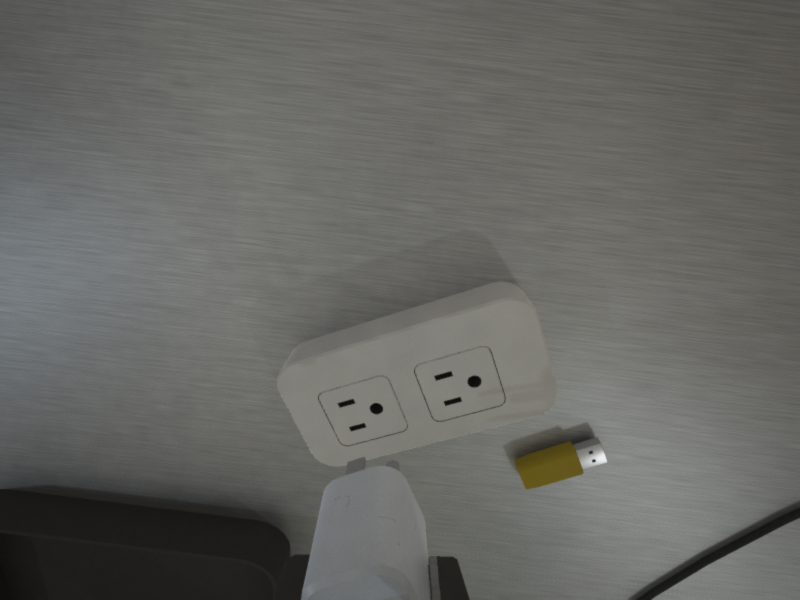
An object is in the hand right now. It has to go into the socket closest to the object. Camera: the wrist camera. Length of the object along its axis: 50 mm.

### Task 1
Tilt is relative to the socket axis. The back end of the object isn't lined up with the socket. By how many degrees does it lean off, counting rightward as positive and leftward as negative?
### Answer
+3°

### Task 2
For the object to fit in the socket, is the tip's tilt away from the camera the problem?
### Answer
Yes

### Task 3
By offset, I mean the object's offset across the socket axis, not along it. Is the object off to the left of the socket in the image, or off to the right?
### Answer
It's off to the right.

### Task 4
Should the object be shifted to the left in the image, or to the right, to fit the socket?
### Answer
It should be shifted to the left.

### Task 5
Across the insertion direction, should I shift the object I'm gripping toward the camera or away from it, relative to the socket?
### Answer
I should shift it toward the camera.

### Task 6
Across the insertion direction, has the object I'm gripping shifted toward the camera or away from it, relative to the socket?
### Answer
It has shifted away from the camera.
